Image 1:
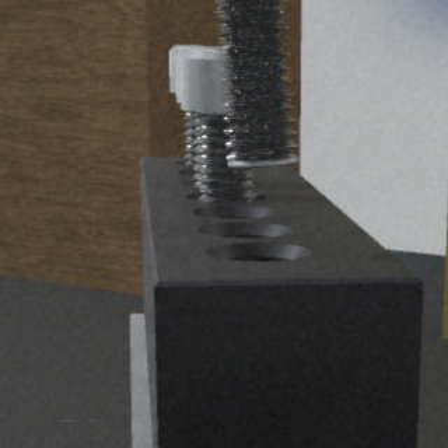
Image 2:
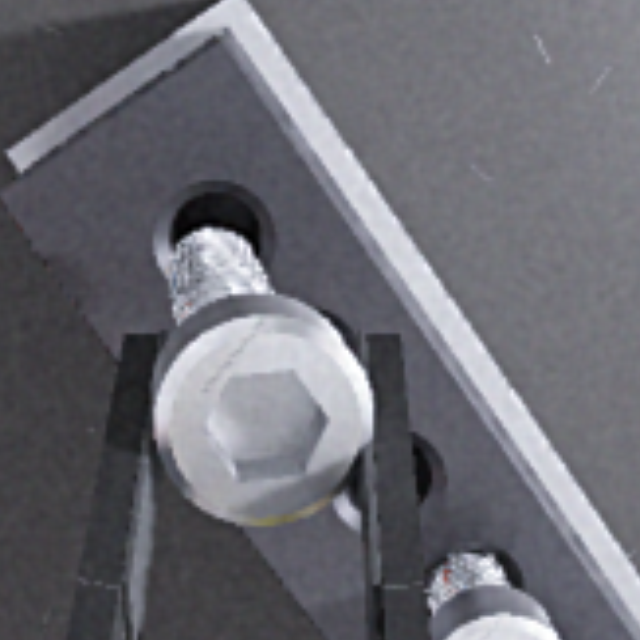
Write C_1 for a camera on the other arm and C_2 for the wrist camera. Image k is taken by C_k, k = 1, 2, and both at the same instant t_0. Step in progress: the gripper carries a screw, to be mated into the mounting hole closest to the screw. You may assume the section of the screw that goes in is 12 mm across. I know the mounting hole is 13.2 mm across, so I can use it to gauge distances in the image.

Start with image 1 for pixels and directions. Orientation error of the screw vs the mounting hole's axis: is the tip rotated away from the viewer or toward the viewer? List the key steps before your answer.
If it were straight, the screw would be seen about 84° from end-on
It's seen about 86° from end-on
Its back end leans 86 - 84 = 2° away from the viewer, so its tip points toward the viewer
Final answer: Toward

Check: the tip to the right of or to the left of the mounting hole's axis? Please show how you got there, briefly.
Tip at (263, 164), mounting hole at (258, 251)
Gap along the axis ≈ 13.8 mm
Pushed straight in, it lands at (263, 249)
Its miss has a component of 5.5 px to the right
Scale that way ≈ 6.14 px/mm
Offset = 5.5 / 6.14 = 0.9 mm
Final answer: Right

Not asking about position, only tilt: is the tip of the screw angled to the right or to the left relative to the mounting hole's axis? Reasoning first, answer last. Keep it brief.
Tip at (263, 164)
20 mm back along its center line: (253, 35)
If it were straight, that would be at (264, 35)
The difference has a component of 10.7 px to the left
At about 6.41 px/mm, that's 10.7 / 6.41 = 1.7 mm
Its back end leans asin(1.7 / 20) = 5° that way, so its tip points to the right
Final answer: Right

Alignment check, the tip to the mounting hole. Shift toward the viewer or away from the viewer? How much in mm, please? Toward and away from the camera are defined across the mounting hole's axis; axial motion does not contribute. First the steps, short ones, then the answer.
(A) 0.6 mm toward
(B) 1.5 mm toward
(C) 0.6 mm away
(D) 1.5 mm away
Tip at (263, 164), mounting hole at (258, 251)
Gap along the axis ≈ 13.8 mm
Pushed straight in, it lands at (263, 249)
Its miss has a component of 1.7 px away from the viewer
Scale that way ≈ 1.1 px/mm
Offset = 1.7 / 1.1 = 1.5 mm
Final answer: B
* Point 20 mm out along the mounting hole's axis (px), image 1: (258, 126)
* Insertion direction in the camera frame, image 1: [-0.02, 0.96, 0.28]
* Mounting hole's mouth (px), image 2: (215, 240)
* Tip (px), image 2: (212, 271)
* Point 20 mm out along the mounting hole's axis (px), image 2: (211, 267)
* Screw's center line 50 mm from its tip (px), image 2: (243, 362)
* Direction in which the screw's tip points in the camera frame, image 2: [-0.12, -0.13, 0.98]
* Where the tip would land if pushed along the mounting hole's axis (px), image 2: (214, 253)
